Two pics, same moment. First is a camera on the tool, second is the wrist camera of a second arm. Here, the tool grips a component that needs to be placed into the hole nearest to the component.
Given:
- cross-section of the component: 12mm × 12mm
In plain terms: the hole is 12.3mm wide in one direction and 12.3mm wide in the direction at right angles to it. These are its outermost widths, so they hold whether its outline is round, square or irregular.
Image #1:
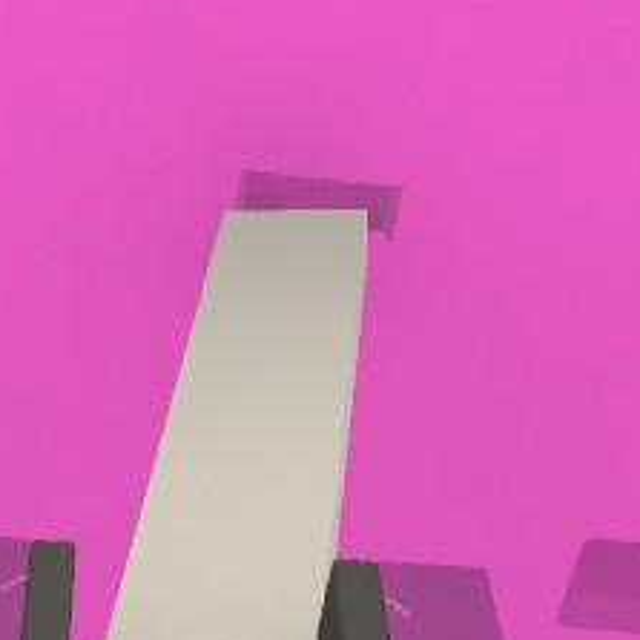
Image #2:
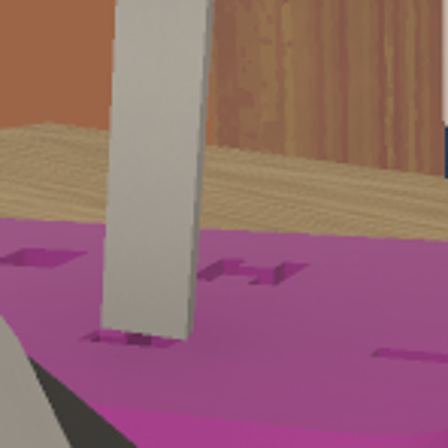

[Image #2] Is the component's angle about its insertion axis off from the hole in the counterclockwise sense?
Yes.
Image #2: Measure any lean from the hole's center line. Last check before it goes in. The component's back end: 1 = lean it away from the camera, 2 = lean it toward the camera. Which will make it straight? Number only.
1
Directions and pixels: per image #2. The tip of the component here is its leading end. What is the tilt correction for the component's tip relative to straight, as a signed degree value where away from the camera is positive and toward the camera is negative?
-5°
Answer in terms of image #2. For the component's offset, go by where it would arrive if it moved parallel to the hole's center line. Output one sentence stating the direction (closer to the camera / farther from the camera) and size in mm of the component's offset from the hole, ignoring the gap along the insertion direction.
The component is 1.4 mm farther from the camera.
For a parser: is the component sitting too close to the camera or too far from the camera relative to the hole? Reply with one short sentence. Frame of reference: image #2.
It is too far from the camera.
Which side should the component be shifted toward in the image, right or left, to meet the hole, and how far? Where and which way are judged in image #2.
Left, 1.6 mm
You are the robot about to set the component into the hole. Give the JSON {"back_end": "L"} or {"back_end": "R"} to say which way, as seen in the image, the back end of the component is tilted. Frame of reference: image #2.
{"back_end": "R"}
